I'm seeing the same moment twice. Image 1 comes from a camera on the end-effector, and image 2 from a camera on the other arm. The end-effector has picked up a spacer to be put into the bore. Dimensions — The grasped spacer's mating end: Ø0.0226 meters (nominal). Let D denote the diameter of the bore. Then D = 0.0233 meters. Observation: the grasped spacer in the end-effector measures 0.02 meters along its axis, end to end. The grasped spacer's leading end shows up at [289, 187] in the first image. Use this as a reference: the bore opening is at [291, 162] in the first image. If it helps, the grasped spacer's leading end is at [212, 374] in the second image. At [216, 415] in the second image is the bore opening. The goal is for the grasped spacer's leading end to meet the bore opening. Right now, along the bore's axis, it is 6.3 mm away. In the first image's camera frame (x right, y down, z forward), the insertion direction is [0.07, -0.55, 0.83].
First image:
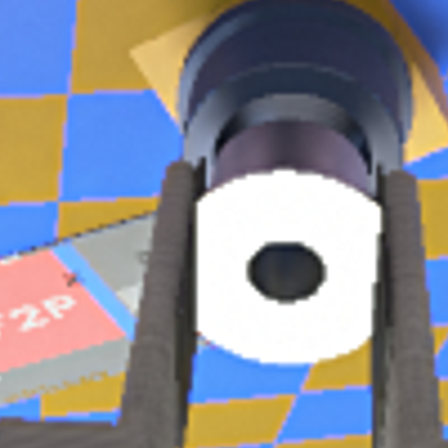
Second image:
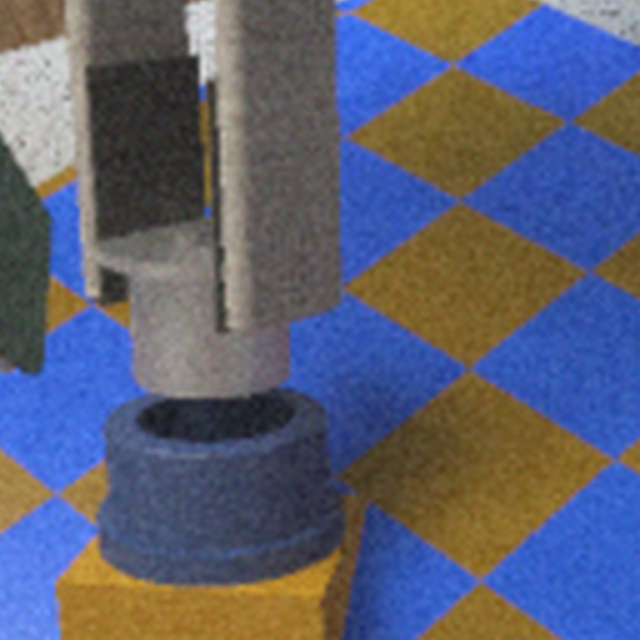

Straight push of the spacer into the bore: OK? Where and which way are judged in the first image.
Yes. It's lined up and straight, so guide it straight in.
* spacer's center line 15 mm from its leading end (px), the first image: [287, 250]
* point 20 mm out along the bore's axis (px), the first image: [288, 244]
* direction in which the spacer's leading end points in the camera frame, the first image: [0.06, -0.55, 0.83]
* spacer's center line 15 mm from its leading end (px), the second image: [208, 272]
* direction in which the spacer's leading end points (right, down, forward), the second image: [0.00, 0.95, 0.32]
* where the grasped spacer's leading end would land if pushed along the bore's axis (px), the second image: [214, 415]
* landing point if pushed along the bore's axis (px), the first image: [290, 163]

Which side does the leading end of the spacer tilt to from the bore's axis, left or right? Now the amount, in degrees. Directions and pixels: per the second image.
left, 0.3 degrees
